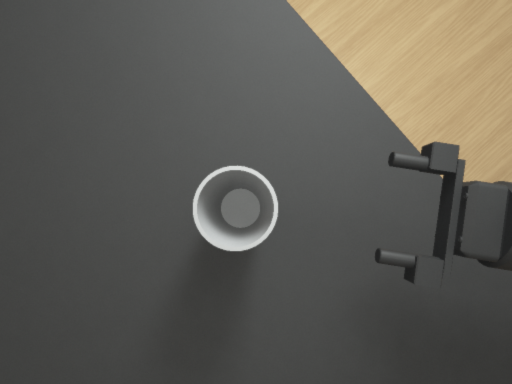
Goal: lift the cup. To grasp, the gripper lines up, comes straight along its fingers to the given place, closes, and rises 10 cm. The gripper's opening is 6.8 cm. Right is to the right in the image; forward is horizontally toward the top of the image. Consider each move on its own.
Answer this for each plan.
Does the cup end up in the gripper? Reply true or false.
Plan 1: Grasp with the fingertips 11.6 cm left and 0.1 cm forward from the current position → false
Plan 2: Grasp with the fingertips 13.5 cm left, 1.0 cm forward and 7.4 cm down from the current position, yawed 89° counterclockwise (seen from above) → false
